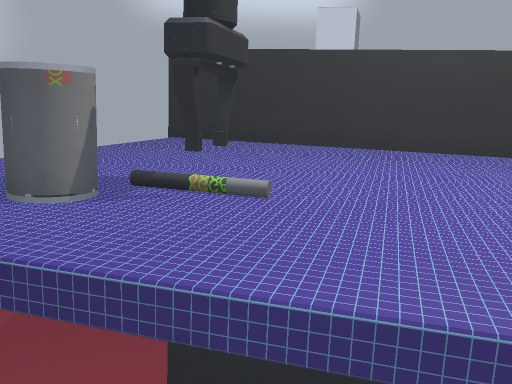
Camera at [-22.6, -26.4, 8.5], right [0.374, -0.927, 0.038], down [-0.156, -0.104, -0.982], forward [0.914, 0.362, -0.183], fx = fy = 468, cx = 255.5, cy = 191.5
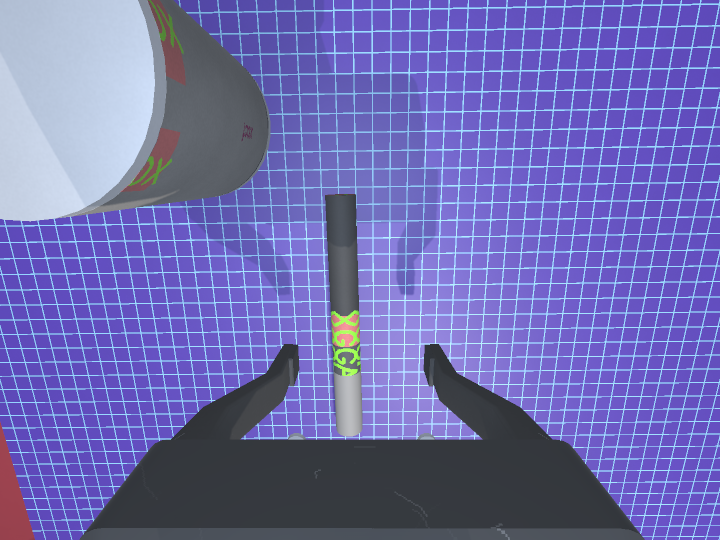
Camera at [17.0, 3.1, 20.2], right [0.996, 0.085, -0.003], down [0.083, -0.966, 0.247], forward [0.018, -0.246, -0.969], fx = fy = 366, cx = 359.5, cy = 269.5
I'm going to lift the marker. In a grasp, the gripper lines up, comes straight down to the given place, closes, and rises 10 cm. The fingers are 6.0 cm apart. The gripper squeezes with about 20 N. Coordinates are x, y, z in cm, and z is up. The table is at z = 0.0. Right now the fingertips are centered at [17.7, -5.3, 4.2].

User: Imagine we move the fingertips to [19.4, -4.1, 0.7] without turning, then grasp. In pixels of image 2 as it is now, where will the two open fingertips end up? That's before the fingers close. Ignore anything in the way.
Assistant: [340, 311] and [446, 311]

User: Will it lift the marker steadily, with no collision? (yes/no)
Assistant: no
